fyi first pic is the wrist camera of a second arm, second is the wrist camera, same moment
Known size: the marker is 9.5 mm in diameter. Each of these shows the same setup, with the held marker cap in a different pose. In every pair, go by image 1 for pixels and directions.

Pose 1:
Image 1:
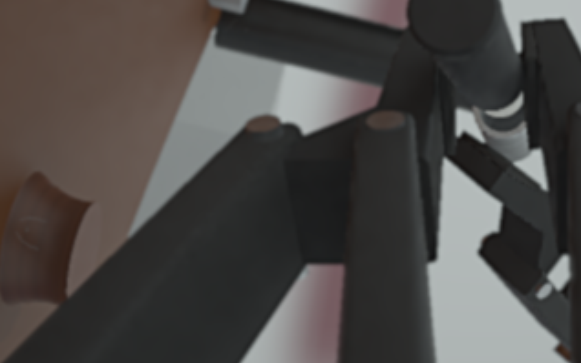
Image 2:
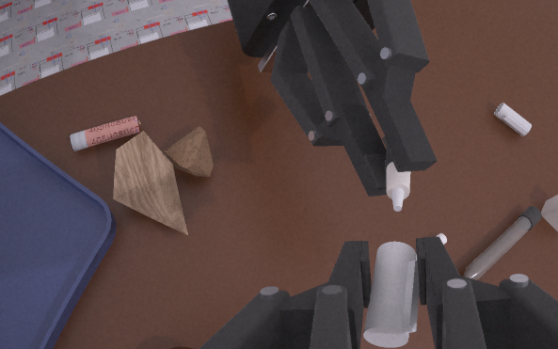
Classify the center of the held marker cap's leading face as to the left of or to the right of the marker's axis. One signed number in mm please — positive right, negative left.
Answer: -1.9
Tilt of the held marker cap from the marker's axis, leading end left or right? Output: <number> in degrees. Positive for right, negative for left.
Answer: 2
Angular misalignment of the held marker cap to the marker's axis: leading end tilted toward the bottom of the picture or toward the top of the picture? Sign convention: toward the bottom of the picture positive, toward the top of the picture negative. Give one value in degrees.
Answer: -4
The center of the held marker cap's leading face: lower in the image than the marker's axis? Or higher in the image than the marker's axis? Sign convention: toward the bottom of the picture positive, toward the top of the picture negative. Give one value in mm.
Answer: -1.5
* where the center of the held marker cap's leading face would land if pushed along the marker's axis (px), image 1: [494, 93]
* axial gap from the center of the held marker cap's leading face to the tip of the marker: 18.3 mm

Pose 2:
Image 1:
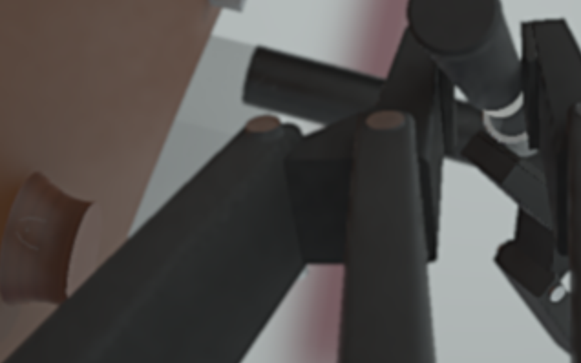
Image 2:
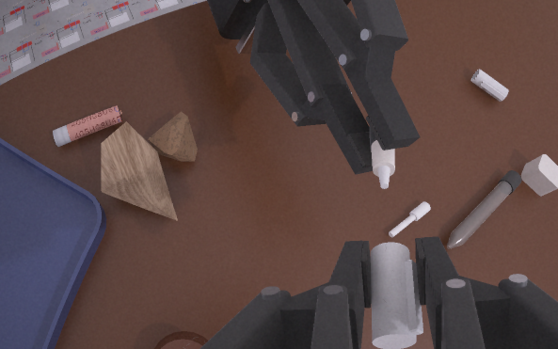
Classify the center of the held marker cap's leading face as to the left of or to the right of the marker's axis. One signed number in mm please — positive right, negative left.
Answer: -0.9
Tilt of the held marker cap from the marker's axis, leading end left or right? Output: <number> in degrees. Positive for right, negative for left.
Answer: 0
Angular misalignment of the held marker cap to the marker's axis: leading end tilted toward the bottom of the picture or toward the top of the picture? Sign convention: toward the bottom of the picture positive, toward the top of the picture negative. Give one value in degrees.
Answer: 0
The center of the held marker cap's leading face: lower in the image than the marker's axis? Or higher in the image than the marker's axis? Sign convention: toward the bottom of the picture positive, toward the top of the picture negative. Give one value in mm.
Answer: -1.7
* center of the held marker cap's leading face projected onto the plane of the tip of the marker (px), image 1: [499, 92]
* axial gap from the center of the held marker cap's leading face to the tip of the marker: 28.0 mm
